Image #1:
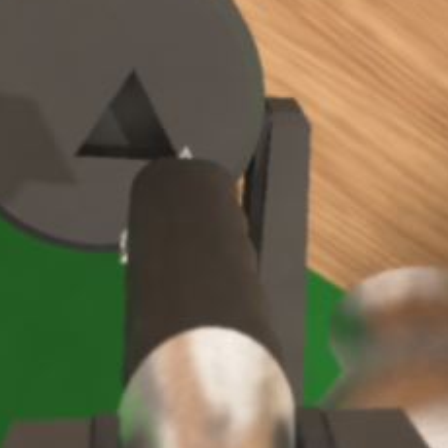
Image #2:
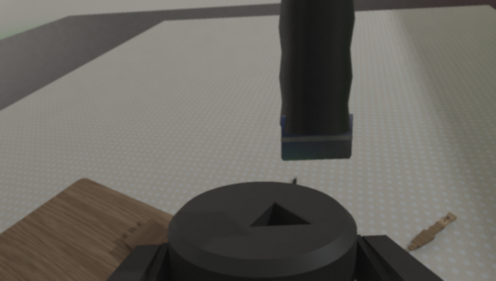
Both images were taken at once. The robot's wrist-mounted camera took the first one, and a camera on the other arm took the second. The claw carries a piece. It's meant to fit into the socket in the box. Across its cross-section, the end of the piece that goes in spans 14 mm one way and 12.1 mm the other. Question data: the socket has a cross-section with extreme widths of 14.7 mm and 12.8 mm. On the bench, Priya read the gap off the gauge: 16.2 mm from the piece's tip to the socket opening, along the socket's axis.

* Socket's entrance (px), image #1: (128, 130)
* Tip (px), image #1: (180, 206)
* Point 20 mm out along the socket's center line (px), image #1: (127, 177)
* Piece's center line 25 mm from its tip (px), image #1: (189, 292)
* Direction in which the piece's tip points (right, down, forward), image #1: [-0.02, -0.25, 0.97]
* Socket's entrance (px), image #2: (278, 216)
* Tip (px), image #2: (312, 154)
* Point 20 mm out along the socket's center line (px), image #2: (277, 133)
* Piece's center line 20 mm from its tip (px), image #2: (313, 57)
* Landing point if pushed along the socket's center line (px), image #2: (311, 224)
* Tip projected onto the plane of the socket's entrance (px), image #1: (175, 166)
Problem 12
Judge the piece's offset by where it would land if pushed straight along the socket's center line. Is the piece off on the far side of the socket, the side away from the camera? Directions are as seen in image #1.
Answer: Yes
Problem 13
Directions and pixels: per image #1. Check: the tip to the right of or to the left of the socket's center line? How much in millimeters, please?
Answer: 6.3 mm right
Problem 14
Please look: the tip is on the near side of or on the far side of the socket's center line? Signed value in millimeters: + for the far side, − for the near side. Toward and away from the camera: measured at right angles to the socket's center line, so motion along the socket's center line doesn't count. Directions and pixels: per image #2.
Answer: -3.6
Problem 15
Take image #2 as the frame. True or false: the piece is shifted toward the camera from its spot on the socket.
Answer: True
